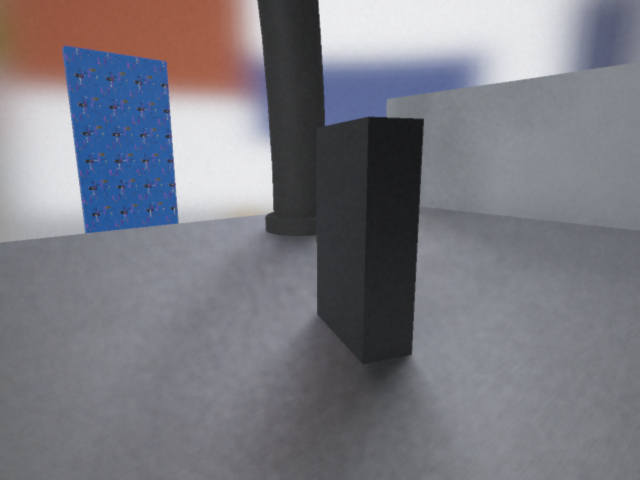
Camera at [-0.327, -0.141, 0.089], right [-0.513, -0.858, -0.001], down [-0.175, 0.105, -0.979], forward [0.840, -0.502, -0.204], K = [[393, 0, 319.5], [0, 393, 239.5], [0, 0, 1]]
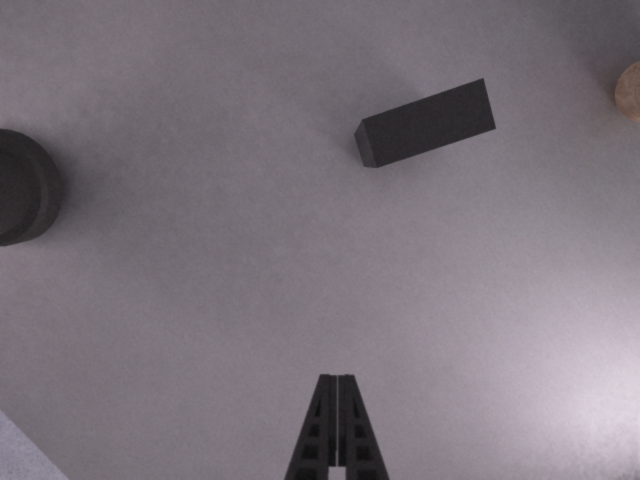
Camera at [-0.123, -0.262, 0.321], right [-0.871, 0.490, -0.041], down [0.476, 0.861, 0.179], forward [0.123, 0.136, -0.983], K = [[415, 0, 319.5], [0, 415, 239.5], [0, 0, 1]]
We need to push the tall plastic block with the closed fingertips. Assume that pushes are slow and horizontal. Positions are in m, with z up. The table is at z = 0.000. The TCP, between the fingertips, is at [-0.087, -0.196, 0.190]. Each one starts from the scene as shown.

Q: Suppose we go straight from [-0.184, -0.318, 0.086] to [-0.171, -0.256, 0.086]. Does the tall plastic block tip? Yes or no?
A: Yes

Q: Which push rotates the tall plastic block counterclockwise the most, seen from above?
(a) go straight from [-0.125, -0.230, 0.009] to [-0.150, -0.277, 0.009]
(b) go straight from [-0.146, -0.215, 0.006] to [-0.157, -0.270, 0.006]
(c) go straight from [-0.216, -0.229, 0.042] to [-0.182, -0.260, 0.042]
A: (c)
